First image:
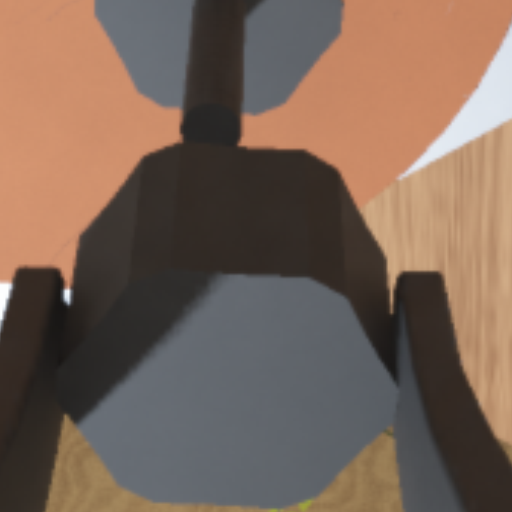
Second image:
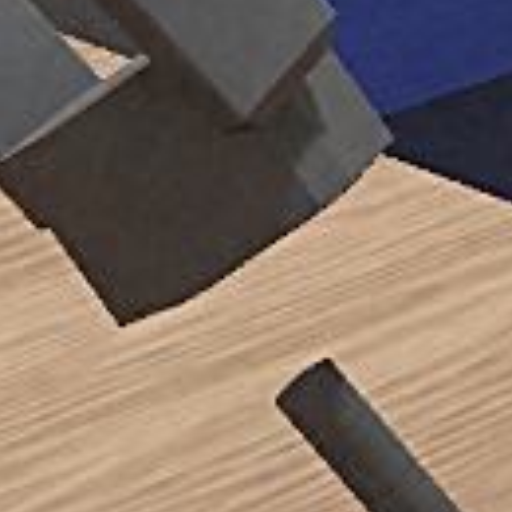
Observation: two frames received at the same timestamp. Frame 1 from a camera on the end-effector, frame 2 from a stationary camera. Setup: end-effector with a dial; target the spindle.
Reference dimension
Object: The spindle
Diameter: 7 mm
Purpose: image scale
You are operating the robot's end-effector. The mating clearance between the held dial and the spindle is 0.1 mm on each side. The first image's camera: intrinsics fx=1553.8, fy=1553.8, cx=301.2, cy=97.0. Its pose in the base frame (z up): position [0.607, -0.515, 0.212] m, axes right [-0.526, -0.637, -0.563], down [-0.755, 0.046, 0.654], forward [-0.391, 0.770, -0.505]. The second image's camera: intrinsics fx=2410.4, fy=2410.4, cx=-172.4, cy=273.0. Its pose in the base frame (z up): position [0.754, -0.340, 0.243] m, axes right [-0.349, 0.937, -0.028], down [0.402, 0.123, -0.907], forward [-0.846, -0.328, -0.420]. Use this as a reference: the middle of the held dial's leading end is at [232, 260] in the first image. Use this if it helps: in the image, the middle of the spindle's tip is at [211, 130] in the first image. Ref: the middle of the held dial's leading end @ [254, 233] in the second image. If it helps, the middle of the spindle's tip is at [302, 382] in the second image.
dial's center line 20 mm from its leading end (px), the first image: [228, 390]
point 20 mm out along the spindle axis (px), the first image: [205, 222]
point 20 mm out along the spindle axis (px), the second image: [171, 230]
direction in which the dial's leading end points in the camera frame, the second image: [0.58, 0.81, 0.04]
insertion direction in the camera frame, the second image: [0.66, 0.75, 0.08]
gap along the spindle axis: 13.1 mm
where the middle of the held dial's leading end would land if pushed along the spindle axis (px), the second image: [338, 330]
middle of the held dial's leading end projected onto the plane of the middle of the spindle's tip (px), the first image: [234, 198]

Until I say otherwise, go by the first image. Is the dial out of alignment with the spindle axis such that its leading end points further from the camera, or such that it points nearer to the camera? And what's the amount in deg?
nearer, 6°

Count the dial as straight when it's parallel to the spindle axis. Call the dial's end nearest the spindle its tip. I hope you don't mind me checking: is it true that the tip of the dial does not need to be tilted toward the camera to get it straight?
Yes

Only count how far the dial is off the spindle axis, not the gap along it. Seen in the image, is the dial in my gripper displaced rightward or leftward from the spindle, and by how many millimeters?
Rightward, 3.0 mm

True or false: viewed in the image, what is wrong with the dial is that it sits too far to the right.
True

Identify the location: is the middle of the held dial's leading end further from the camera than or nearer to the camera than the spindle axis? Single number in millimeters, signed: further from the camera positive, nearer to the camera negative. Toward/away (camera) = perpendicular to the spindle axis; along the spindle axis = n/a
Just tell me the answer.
8.7

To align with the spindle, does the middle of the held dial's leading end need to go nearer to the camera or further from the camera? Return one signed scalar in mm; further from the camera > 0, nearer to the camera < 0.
-8.7

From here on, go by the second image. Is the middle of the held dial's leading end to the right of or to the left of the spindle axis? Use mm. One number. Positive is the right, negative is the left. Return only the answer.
6.0

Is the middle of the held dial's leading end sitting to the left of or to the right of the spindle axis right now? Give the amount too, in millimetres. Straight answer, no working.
right, 6.0 mm

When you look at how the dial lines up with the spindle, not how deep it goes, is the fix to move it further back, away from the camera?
No

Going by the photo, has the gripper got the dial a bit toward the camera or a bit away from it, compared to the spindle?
A bit away from the camera, 7.0 mm.
